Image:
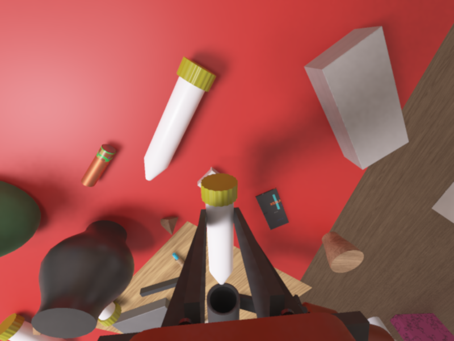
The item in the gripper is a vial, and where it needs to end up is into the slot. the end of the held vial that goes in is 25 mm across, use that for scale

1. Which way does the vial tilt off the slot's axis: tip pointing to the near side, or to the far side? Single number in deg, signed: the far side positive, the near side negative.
0.0
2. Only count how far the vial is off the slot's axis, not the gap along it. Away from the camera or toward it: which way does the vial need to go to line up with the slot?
toward
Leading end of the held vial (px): [221, 281]
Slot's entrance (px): [223, 297]
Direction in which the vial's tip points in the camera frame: [0.00, 0.90, 0.44]
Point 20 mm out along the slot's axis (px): [222, 285]
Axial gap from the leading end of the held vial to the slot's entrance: 2.9 mm
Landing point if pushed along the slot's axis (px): [221, 283]
